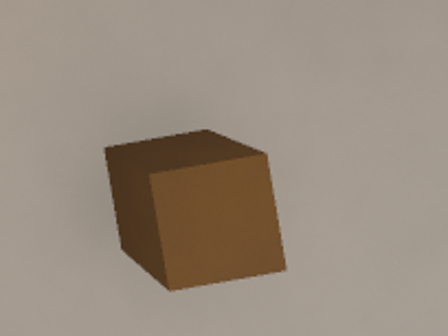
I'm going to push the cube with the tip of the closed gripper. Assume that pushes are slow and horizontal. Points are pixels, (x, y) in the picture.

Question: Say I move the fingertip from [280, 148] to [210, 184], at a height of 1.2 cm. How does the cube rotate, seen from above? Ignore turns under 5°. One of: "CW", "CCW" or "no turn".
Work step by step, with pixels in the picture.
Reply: In the picture, it goes mostly left.
The center of mass is at [189, 204]. Projected to the push's height, it's at [180, 199].
The push's line passes through the center of mass.
Pushing left, through the center of mass, slides it with almost no turn.
Answer: no turn
